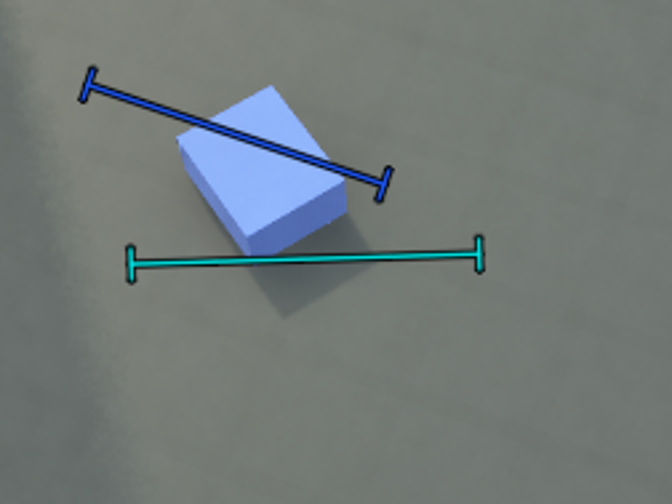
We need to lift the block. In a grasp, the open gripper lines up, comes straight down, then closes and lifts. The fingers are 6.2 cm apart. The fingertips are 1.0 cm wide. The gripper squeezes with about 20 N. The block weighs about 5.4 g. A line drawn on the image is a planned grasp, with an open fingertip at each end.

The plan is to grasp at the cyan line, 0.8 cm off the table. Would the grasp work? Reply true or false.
false
